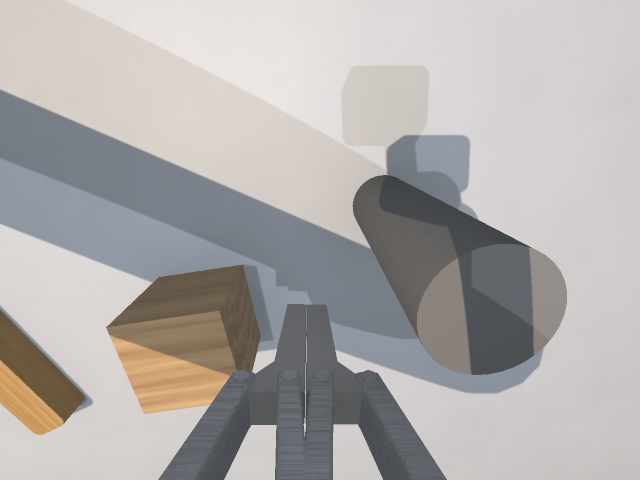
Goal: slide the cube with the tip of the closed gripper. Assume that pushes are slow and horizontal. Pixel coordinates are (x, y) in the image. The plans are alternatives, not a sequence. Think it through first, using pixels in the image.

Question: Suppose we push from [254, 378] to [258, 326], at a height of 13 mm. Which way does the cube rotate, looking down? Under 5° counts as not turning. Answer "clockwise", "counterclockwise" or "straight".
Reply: Center of mass: [197, 332]
Looking along the push, its line passes 32 mm right of the center of mass.
Pushing on the right turns it counterclockwise.
Answer: counterclockwise

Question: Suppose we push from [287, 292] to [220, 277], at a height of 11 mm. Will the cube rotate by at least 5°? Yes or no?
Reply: Center of mass: [197, 332]
Looking along the push, its line passes 29 mm right of the center of mass.
Pushing on the right turns it counterclockwise.
Answer: Yes

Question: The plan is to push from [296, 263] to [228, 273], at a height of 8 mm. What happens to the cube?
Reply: Center of mass: [197, 332]
Looking along the push, its line passes 25 mm right of the center of mass.
Pushing on the right turns it counterclockwise.
Answer: It slides, and turns counterclockwise by about 35° (seen from above).
